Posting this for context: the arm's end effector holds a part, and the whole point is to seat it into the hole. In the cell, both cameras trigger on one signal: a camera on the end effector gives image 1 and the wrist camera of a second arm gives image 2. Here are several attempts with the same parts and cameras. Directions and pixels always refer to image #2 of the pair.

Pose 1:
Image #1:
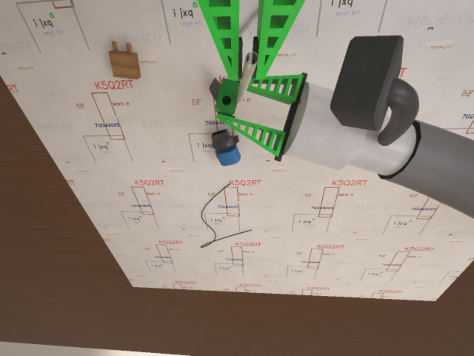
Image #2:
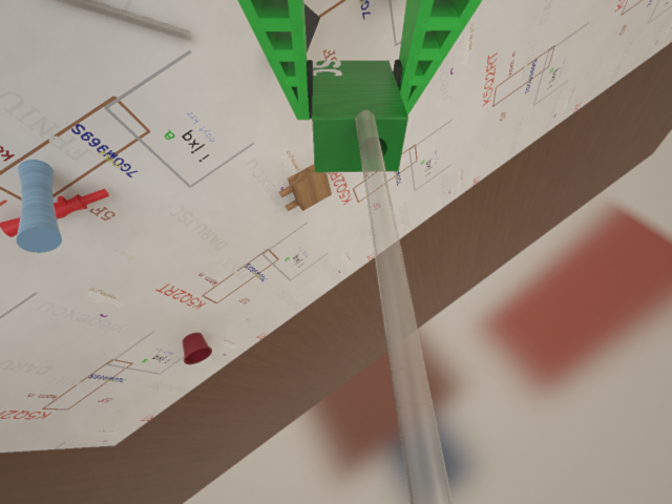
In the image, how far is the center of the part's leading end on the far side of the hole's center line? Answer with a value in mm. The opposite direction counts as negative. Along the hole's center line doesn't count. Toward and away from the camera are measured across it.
-12

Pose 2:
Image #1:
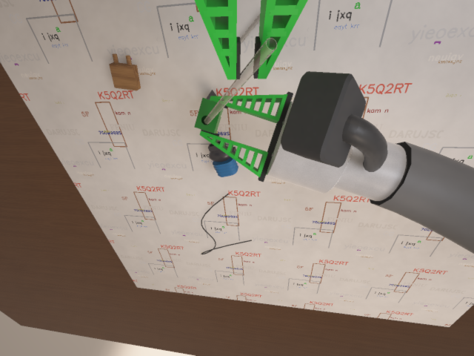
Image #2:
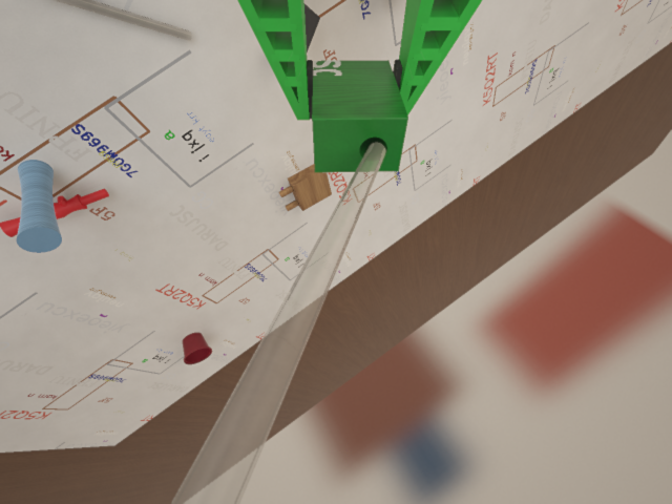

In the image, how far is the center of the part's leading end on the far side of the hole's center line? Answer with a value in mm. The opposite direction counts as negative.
-1

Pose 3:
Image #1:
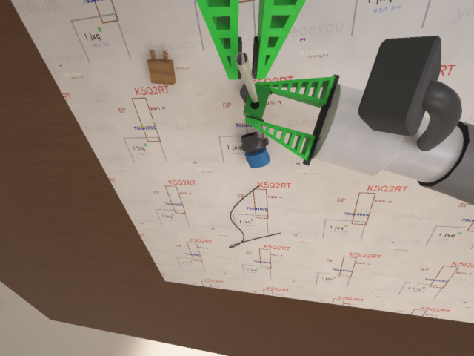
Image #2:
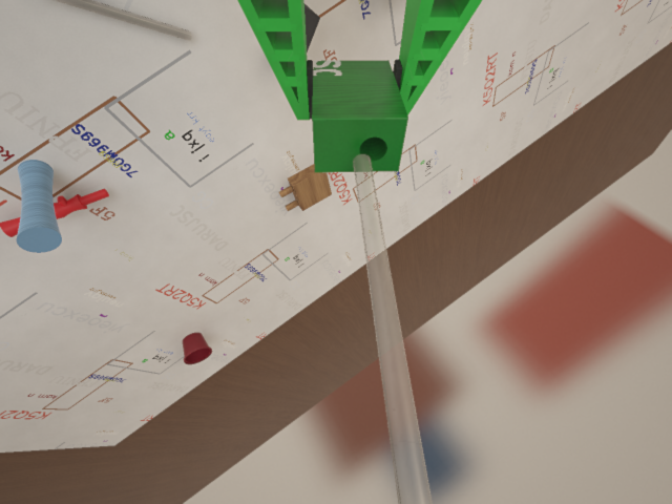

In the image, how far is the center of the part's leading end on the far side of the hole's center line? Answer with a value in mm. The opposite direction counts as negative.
0
